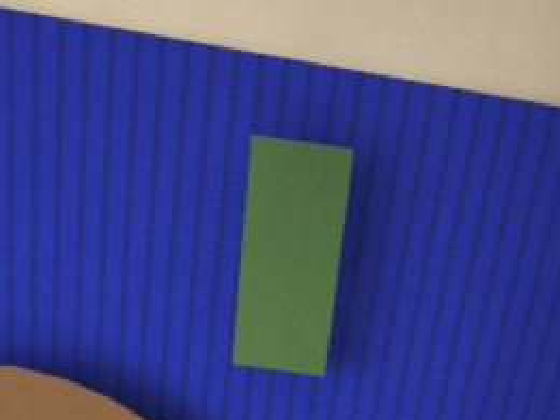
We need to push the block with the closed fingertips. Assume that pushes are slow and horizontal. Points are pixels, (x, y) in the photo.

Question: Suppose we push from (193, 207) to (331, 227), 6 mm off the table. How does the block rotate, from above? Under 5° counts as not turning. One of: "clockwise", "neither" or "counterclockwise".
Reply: clockwise
